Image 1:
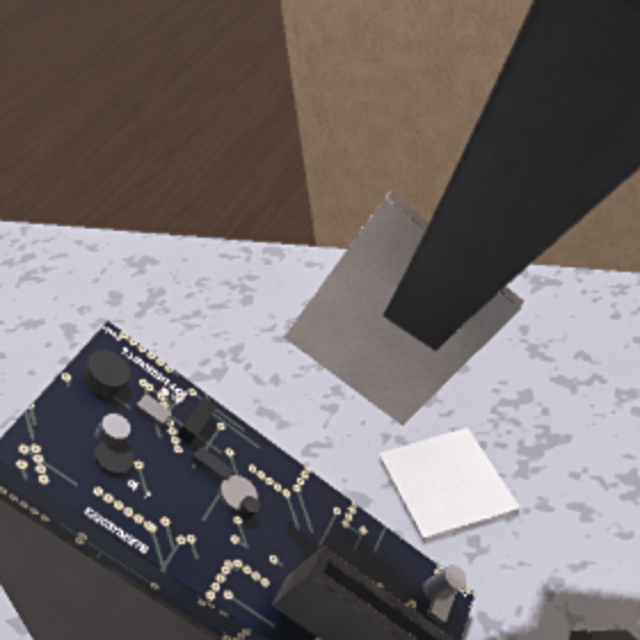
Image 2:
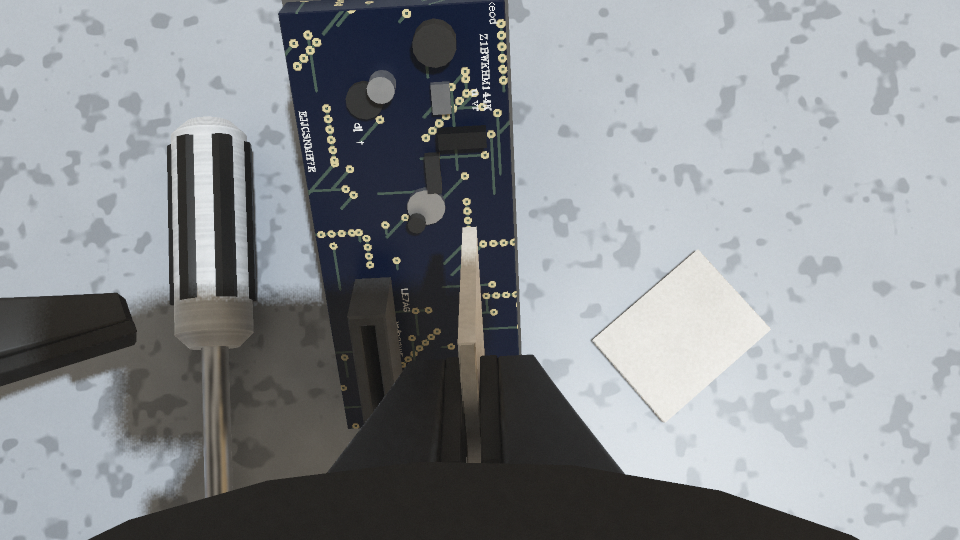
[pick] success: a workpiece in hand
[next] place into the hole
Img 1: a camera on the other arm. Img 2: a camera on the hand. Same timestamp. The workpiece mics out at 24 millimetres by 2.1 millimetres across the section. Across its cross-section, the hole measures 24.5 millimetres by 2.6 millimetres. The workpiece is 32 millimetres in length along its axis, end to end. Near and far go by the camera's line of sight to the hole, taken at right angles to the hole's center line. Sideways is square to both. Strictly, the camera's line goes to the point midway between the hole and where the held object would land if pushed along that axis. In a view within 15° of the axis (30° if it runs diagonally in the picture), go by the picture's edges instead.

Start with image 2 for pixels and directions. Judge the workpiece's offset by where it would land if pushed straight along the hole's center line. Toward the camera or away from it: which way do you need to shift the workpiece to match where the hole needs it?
Away

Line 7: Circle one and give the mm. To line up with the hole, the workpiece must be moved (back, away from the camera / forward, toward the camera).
Back, away from the camera, 31.1 mm

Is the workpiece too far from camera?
No

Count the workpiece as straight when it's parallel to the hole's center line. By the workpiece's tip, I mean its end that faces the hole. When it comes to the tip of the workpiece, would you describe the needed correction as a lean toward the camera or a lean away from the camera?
Toward

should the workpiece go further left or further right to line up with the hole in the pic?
further left
